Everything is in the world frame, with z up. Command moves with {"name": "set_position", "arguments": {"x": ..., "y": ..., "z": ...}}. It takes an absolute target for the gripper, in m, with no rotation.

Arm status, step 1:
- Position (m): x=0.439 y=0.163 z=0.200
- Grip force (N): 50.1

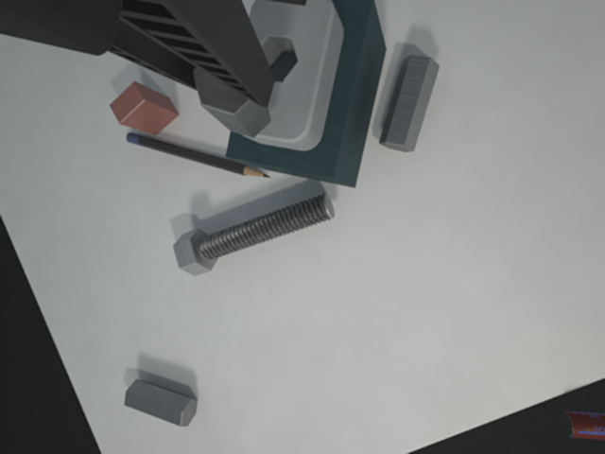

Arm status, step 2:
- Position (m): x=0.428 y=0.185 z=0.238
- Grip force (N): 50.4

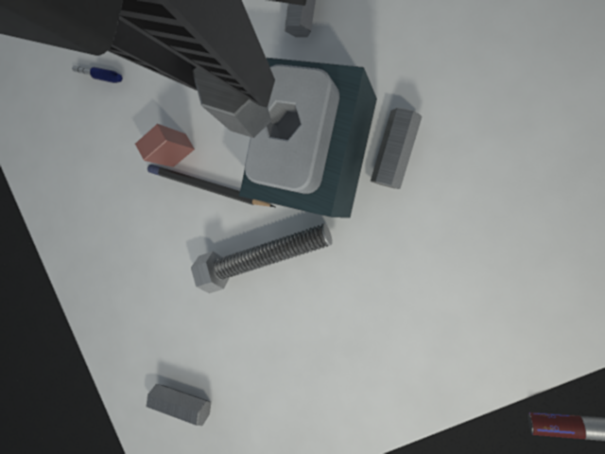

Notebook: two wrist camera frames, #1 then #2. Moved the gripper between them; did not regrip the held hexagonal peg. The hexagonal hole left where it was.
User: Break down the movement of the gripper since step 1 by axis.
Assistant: x=-0.011 y=0.022 z=0.038

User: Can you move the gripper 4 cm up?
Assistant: {"name": "set_position", "arguments": {"x": 0.428, "y": 0.185, "z": 0.278}}
